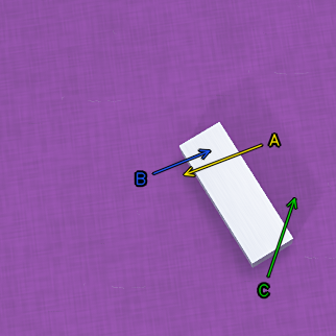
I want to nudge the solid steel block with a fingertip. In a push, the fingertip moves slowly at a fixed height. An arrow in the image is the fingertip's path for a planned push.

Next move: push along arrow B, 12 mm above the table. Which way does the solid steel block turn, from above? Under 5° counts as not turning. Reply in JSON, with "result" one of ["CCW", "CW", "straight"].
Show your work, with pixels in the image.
The push goes from (153, 173) to (209, 151).
In the image, it goes mostly right.
The center of mass is at (236, 195).
The push's line passes above the center of mass.
Pushing right, above the center of mass, turns it clockwise.
Answer: {"result": "CW"}
